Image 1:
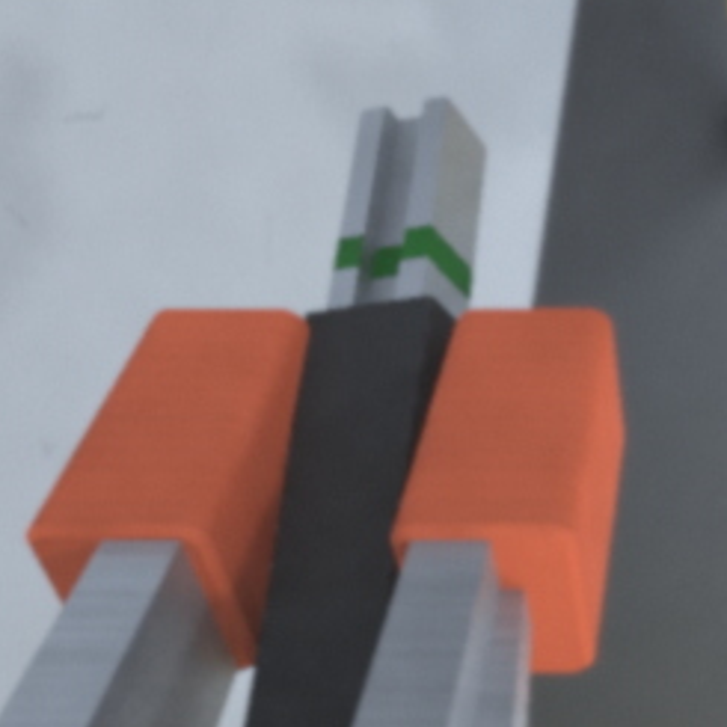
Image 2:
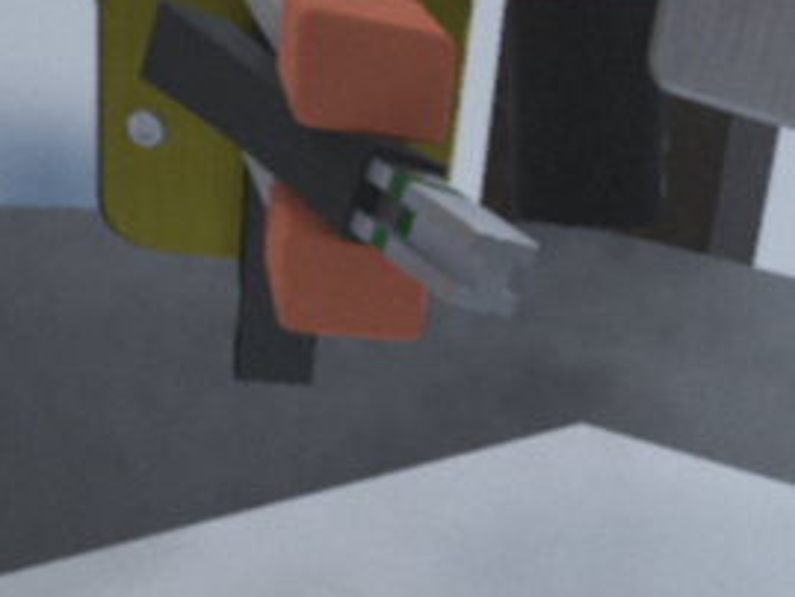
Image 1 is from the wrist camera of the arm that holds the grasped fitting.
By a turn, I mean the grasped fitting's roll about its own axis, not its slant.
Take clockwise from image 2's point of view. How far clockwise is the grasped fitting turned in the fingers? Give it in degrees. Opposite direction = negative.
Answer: 12.7
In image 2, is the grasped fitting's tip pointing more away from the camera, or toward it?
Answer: toward
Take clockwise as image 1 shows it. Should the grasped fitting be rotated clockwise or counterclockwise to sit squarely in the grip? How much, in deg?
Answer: 12.7° clockwise
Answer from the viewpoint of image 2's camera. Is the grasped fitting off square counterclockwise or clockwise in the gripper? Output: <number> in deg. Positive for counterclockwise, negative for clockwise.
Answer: -12.7
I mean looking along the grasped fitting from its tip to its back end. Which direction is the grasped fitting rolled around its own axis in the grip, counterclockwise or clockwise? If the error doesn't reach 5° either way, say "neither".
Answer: clockwise
